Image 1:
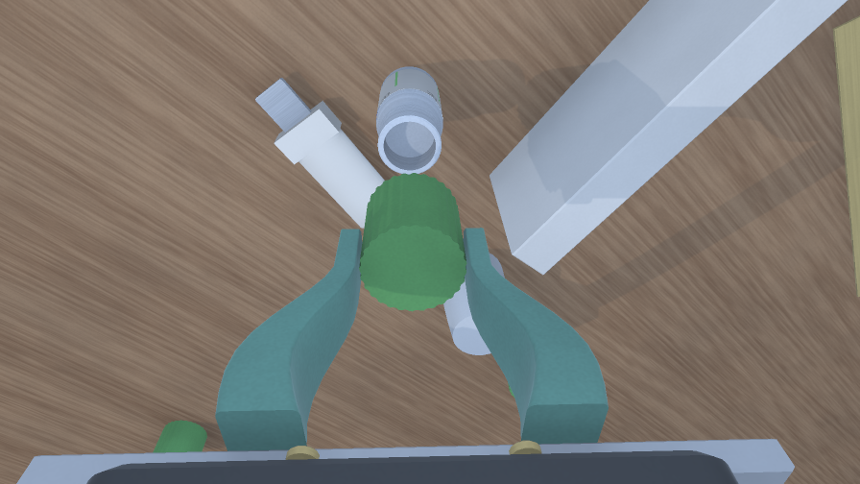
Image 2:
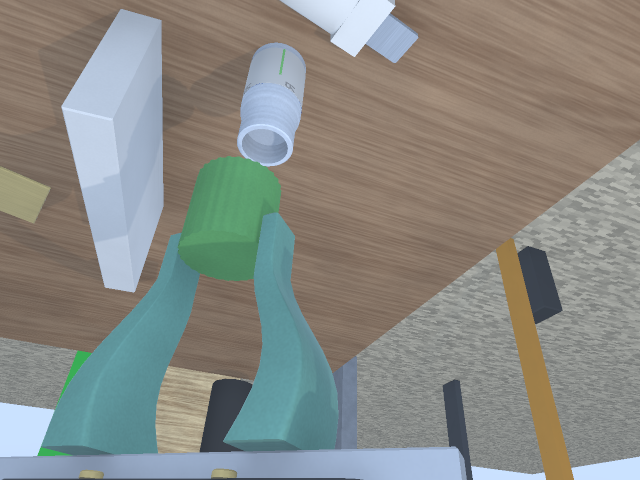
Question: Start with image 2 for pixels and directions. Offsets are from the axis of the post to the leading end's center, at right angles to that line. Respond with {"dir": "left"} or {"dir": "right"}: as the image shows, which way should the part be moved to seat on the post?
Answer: {"dir": "right"}

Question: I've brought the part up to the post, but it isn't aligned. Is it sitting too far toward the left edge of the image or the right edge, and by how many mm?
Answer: The left edge, 6 mm

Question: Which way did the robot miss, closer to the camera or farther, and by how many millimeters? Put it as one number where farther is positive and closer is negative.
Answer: -7 mm

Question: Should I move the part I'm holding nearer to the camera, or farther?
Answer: I should move it farther.
